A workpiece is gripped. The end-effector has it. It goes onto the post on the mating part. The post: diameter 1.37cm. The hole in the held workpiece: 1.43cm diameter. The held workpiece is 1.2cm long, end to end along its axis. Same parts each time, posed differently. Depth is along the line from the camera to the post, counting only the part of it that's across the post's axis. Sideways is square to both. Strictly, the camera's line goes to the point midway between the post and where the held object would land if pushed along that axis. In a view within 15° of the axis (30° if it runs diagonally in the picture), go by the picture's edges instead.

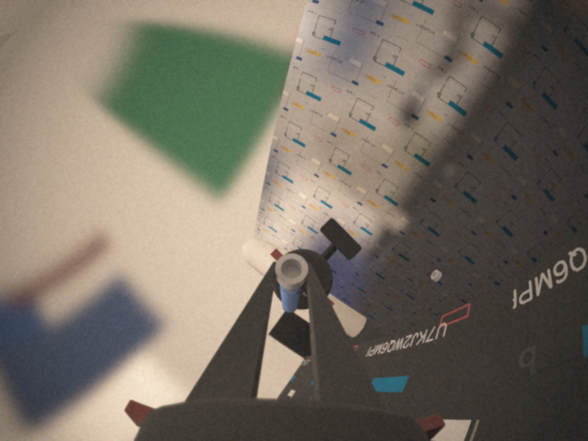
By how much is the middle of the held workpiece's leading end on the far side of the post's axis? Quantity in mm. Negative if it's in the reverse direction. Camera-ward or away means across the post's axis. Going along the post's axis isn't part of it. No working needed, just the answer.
0.0
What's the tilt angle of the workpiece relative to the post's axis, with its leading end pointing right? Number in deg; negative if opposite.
0
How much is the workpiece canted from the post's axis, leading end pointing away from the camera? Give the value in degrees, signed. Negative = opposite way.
0

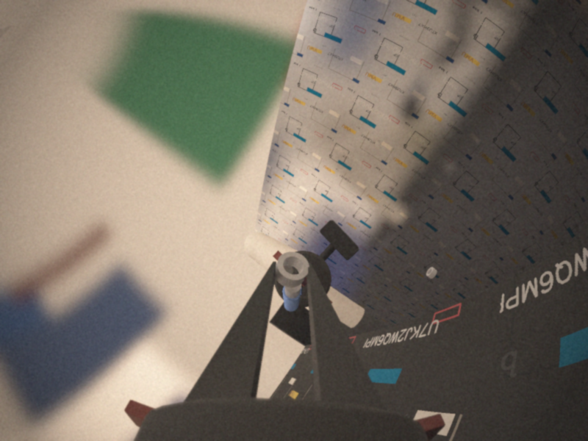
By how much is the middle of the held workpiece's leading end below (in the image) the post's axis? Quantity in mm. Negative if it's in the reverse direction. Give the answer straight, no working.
-2.3
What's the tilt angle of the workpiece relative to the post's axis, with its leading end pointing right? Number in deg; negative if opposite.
-12
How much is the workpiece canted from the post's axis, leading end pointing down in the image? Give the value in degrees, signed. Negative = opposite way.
13

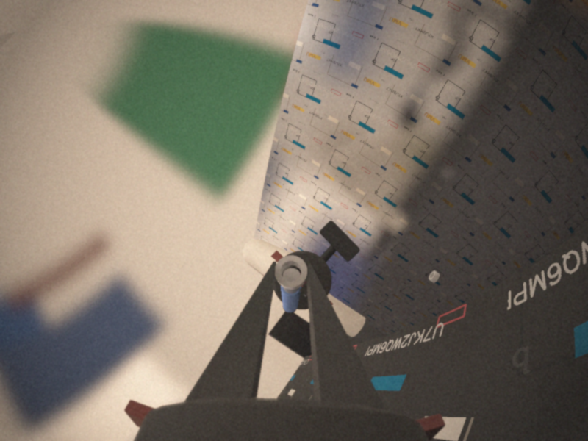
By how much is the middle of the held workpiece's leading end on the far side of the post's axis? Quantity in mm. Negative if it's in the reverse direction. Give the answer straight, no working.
-1.5
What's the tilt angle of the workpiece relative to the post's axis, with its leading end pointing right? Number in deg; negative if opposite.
3
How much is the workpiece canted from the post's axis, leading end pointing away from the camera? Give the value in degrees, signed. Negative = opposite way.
8

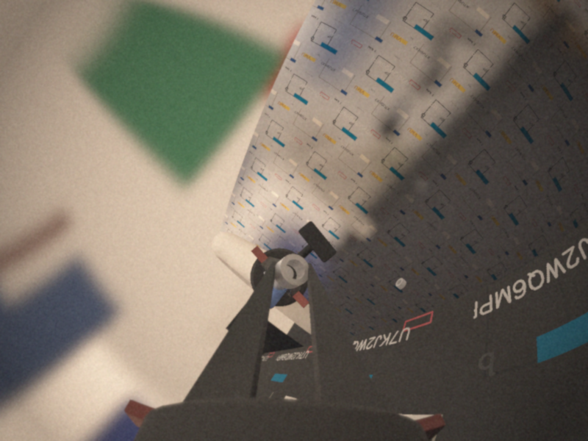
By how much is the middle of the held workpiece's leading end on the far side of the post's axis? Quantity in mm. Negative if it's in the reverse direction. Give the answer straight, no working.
-4.1
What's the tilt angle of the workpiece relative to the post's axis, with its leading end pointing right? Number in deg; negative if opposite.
-12

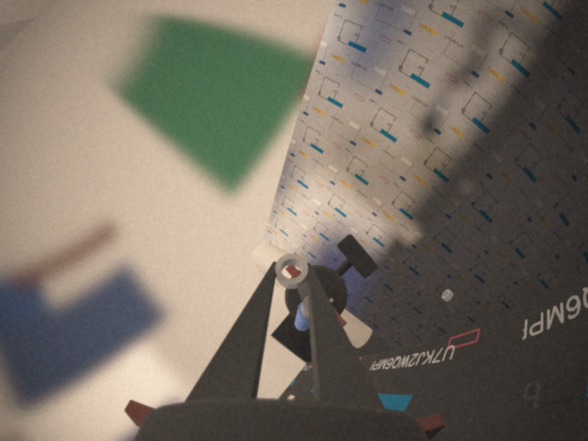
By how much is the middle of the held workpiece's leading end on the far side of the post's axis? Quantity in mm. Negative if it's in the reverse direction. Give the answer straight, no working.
18.2
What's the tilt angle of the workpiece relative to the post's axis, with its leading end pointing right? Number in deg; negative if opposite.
0
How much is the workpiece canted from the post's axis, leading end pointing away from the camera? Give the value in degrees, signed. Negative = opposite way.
0

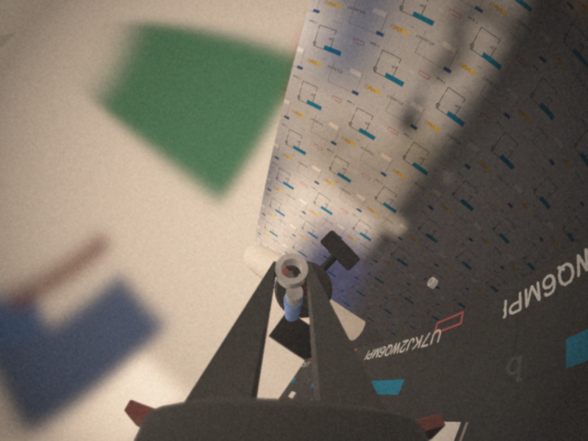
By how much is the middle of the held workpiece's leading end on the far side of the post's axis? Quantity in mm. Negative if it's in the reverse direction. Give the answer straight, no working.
6.9
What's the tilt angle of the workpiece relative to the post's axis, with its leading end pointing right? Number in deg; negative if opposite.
0
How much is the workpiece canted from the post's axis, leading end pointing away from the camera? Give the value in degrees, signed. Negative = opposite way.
0
